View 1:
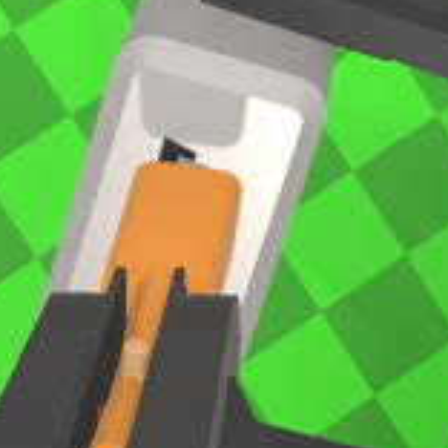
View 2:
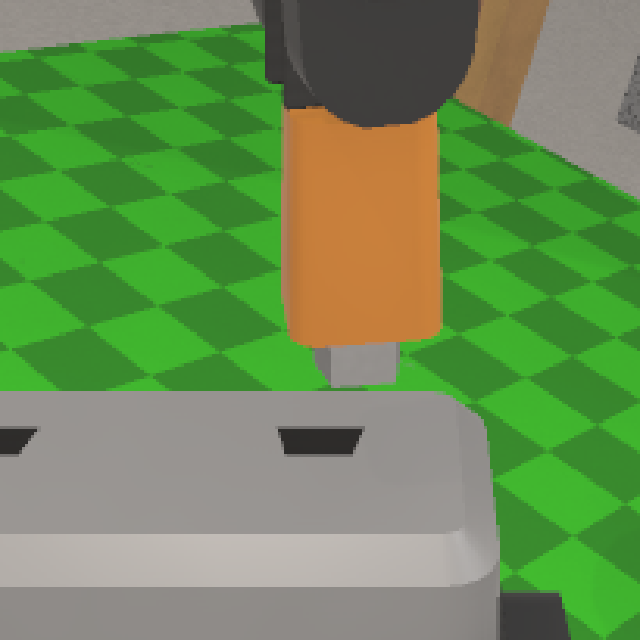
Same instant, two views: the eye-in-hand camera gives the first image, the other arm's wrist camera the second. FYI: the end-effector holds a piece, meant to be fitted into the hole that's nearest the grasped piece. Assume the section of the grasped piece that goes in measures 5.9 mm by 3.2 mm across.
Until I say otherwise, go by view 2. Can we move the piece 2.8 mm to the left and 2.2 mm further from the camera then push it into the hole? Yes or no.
No. Twist the piece 8° clockwise, as seen from its tail end. Then make that move, and guide it straight in.
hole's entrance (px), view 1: (173, 168)
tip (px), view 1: (192, 185)
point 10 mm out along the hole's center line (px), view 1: (155, 226)
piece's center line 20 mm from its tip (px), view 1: (154, 318)
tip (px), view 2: (360, 374)
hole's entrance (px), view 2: (319, 440)
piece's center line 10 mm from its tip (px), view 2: (359, 240)
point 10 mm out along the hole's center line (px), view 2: (318, 313)
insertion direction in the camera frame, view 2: [0.00, 0.95, 0.31]
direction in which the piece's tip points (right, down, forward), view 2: [0.00, 0.95, 0.30]
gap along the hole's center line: 6.5 mm
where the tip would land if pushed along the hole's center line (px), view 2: (360, 457)
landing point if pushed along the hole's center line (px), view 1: (201, 149)
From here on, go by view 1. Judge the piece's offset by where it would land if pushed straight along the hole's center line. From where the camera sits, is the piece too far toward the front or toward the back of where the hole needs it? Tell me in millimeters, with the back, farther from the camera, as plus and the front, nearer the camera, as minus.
-2.8 mm
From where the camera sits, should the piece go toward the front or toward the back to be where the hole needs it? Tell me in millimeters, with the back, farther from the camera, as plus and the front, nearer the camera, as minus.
+2.8 mm
